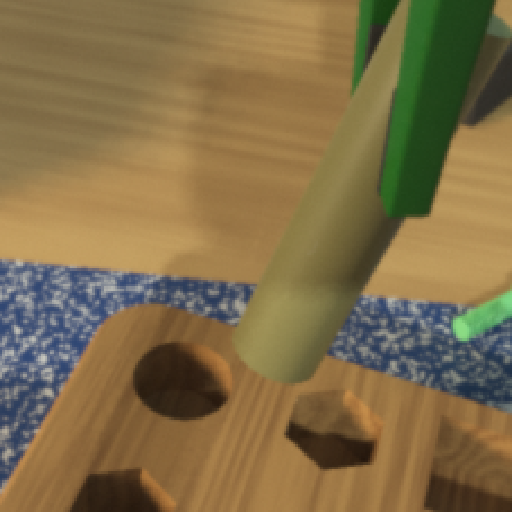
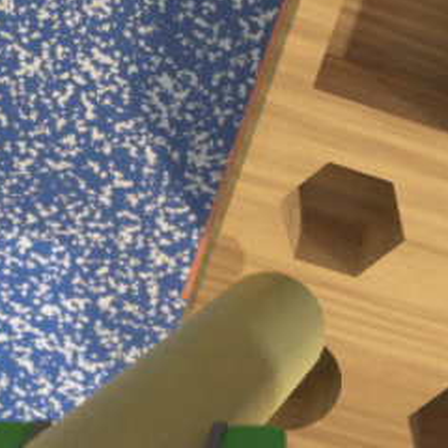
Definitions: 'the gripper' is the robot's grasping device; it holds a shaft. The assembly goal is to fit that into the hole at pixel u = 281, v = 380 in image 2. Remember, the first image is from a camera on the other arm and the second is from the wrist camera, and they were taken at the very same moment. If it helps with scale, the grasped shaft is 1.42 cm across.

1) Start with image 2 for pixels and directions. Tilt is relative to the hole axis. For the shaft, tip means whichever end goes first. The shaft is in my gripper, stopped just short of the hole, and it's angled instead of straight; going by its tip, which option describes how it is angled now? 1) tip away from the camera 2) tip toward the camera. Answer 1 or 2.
1
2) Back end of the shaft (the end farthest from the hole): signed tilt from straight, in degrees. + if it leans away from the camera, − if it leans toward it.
-13°
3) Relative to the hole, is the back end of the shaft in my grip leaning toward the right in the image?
No
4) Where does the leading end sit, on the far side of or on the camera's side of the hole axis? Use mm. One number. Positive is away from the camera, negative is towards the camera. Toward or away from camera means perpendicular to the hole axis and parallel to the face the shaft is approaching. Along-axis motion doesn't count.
-13
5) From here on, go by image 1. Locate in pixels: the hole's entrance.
[183, 379]
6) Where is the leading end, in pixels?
[274, 351]
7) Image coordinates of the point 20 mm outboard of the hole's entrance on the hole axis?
[194, 293]
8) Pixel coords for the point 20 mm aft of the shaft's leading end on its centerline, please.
[329, 251]
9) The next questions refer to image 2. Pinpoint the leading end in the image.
[269, 328]
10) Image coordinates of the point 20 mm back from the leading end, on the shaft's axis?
[208, 387]
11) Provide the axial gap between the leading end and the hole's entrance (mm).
8
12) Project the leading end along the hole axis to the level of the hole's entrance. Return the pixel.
[280, 292]
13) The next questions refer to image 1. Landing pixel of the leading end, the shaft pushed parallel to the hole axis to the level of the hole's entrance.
[267, 384]
